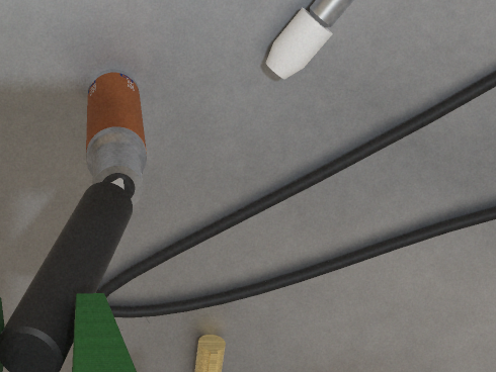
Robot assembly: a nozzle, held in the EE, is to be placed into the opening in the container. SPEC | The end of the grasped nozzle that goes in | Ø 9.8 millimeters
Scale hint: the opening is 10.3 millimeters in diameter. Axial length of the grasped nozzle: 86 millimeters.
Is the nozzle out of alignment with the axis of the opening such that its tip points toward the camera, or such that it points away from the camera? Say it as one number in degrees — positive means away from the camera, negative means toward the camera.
1

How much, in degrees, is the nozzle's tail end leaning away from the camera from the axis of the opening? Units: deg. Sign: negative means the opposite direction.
-1
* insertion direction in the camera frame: [-0.02, -0.58, 0.82]
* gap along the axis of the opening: 0.4 mm
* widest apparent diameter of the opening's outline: 34 px
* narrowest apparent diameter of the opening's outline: 31 px

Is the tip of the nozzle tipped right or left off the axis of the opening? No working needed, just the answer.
right
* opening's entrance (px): (117, 188)
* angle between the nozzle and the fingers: 14°

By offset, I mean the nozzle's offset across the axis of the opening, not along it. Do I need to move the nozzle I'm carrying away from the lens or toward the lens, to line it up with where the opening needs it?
I need to move it away from the lens.

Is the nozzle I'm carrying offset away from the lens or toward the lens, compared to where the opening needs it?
It's offset toward the lens.
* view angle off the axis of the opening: 26°
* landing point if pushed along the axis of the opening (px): (120, 180)
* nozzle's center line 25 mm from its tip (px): (99, 220)

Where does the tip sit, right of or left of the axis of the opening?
right

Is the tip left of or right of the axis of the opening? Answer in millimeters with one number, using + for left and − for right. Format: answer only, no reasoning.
-0.8
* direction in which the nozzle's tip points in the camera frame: [0.23, -0.56, 0.80]
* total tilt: 14°
